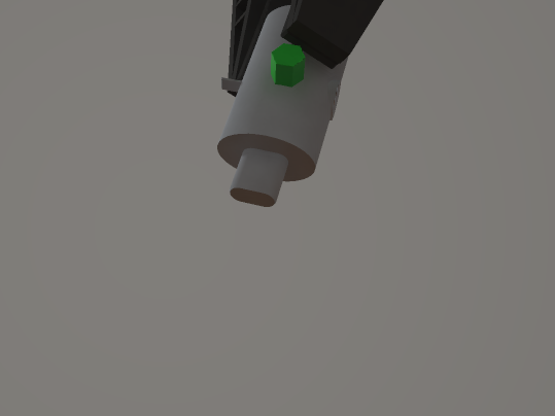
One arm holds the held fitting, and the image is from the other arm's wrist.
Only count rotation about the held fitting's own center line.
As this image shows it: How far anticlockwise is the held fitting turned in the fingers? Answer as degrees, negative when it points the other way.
31
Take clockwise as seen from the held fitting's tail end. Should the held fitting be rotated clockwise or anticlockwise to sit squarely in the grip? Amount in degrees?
31° anticlockwise
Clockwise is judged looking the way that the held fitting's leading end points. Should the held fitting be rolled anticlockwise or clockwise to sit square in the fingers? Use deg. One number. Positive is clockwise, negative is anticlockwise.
-31
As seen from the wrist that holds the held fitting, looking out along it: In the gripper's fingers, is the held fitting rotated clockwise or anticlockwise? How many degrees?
31° clockwise
